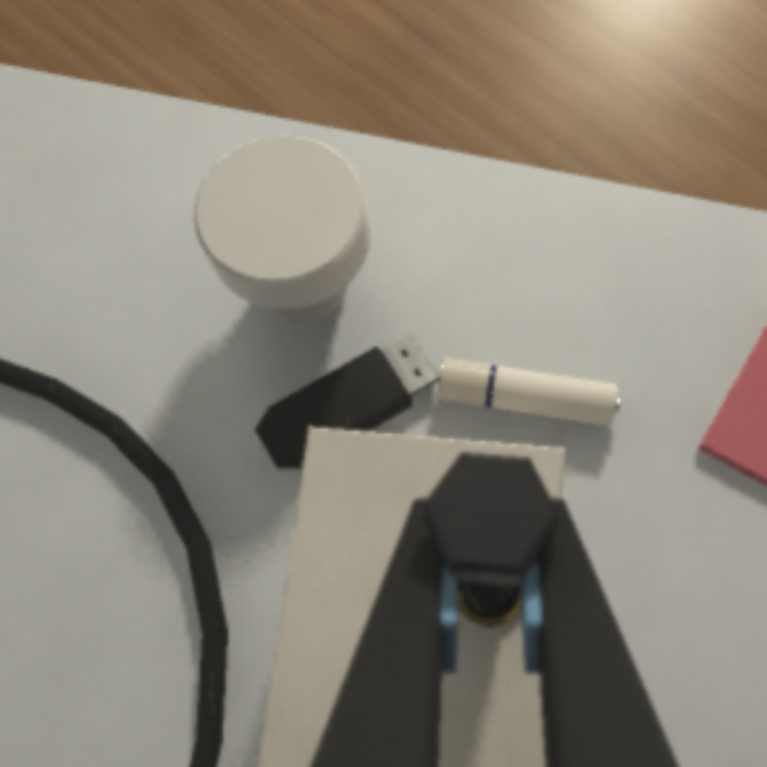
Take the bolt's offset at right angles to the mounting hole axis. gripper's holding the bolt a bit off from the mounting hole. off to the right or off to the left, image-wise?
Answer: to the left
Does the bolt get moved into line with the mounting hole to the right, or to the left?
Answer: right
